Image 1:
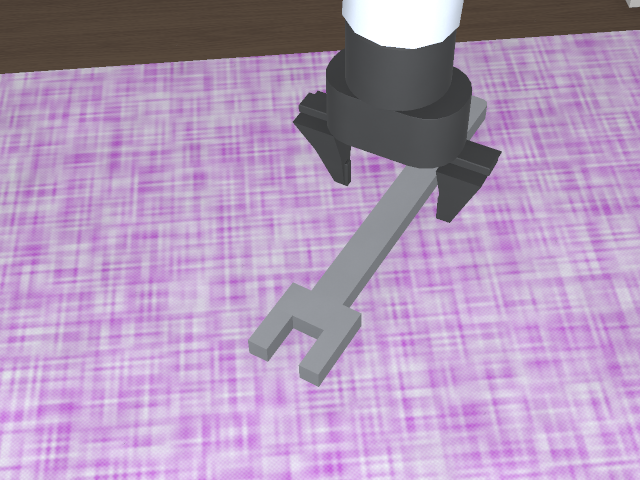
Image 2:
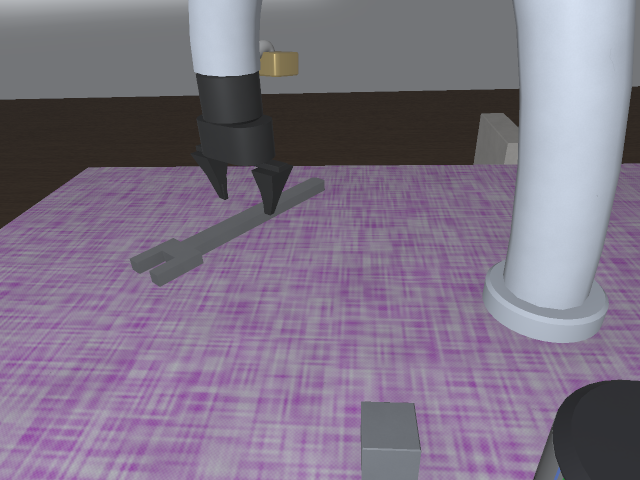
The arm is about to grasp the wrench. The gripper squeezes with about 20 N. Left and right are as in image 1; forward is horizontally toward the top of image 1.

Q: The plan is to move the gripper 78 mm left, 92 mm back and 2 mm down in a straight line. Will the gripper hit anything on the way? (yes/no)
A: no
